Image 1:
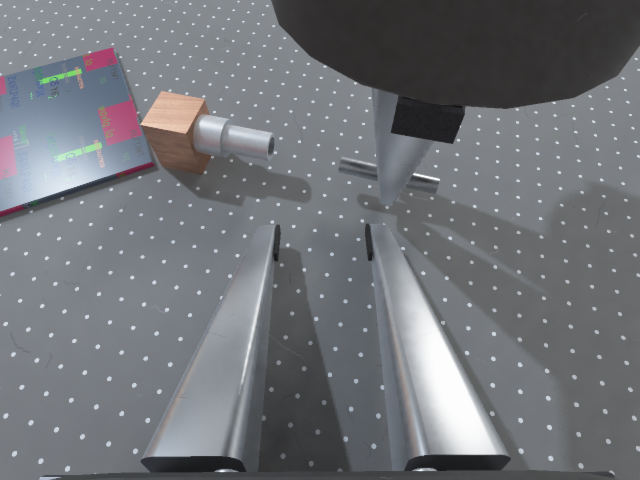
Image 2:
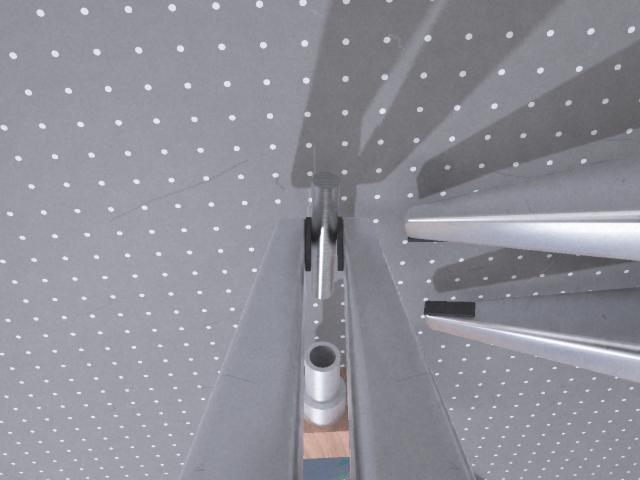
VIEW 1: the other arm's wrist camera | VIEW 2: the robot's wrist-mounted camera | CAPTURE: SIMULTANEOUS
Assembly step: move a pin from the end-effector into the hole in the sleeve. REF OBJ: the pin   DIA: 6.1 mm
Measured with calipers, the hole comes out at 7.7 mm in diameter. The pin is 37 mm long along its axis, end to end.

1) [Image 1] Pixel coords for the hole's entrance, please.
(271, 147)
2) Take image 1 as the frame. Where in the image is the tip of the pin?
(340, 164)
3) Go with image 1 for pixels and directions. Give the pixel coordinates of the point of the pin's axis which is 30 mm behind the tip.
(419, 182)
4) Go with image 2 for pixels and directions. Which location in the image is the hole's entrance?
(322, 356)
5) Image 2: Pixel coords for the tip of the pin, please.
(322, 290)
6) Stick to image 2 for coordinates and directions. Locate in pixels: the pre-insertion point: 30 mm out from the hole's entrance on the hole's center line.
(322, 288)
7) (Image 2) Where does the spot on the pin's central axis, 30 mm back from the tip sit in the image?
(325, 203)
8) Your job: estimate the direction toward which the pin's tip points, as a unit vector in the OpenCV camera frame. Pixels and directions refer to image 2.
[-0.02, 0.72, 0.70]
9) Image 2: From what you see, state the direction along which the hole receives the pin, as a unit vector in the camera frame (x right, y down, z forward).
[0.00, 0.71, 0.70]
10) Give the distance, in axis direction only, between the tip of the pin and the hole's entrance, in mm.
27 mm
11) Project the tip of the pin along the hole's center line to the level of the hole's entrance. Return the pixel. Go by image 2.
(322, 350)
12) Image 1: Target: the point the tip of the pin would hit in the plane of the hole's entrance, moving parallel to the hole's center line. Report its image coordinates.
(271, 151)
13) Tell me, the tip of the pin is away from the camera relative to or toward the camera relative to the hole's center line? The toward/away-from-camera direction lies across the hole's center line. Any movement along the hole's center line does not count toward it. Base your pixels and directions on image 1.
away
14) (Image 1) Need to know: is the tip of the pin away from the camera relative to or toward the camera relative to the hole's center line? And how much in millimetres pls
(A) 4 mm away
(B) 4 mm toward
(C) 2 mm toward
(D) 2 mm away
D
